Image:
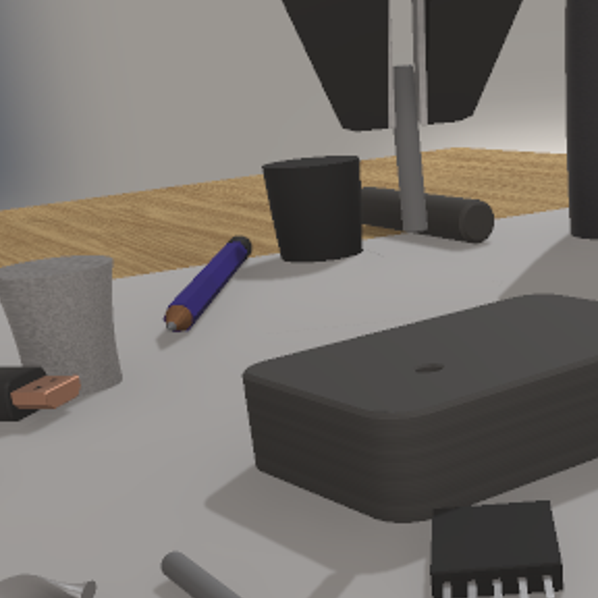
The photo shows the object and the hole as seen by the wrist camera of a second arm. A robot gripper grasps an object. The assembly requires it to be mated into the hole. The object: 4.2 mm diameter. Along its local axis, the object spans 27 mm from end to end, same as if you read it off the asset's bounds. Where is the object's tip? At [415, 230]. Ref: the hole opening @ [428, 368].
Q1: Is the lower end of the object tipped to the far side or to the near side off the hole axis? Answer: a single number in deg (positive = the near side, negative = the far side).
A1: 0
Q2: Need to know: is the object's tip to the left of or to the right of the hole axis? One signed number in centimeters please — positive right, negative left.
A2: 0.00
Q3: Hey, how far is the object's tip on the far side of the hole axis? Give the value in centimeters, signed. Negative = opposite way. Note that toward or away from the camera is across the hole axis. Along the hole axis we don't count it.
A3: -0.01
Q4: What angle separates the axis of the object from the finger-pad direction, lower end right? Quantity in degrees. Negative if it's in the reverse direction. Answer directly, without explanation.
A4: 0
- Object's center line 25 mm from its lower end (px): [401, 75]
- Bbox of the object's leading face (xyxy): [403, 228, 427, 232]
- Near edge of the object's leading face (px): [415, 232]
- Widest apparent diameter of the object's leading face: 25 px
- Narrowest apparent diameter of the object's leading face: 4 px
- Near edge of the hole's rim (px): [428, 371]
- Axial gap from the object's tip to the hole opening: 2.43 cm
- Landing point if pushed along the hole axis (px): [428, 368]
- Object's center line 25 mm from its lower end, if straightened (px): [401, 75]
